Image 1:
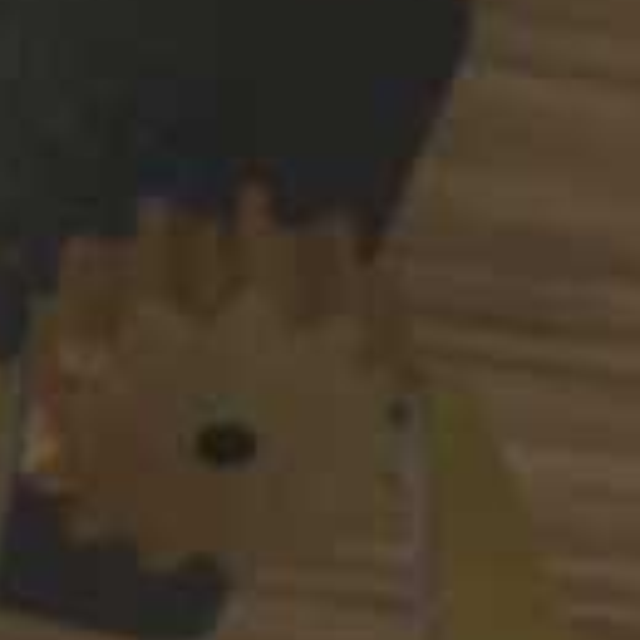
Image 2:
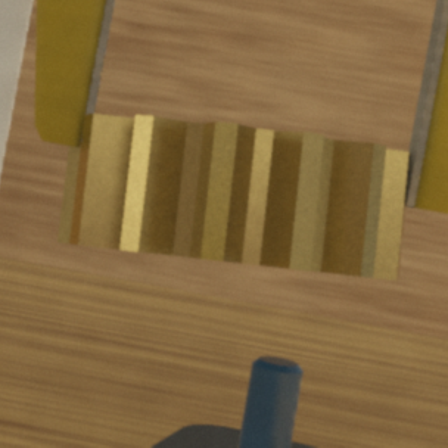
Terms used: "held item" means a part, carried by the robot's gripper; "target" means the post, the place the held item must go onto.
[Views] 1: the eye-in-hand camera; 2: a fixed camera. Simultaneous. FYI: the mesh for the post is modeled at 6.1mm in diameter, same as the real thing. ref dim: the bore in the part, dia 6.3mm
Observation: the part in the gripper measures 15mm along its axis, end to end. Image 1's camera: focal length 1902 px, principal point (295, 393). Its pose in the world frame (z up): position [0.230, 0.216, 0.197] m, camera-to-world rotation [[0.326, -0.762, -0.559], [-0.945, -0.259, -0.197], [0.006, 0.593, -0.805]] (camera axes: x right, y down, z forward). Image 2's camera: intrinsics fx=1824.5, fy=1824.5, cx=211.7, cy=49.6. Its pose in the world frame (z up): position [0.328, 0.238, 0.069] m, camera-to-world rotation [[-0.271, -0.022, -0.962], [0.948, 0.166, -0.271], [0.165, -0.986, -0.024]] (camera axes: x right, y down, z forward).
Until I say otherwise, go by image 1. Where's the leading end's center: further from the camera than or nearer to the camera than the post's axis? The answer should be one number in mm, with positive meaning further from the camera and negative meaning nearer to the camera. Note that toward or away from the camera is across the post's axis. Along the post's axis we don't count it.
-0.9
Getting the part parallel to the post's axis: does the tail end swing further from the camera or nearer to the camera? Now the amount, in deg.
7.6 degrees nearer
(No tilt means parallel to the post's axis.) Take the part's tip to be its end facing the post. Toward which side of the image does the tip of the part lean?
Left
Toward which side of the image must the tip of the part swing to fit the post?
Right
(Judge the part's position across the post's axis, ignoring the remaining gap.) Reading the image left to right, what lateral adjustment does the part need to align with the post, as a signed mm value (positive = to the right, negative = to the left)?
-7.7 mm
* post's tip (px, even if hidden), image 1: (150, 286)
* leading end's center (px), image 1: (222, 342)
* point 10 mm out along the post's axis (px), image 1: (145, 340)
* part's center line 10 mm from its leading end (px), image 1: (225, 412)
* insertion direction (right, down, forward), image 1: [-0.01, -0.59, 0.81]
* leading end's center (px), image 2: (227, 261)
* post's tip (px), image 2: (278, 361)
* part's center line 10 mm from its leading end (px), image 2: (237, 175)
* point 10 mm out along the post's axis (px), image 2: (293, 276)
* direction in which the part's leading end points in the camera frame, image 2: [-0.11, 0.99, -0.11]
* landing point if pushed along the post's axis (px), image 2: (212, 350)
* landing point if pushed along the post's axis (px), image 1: (224, 284)
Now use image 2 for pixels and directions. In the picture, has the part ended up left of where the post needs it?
Yes
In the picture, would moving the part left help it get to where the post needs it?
No
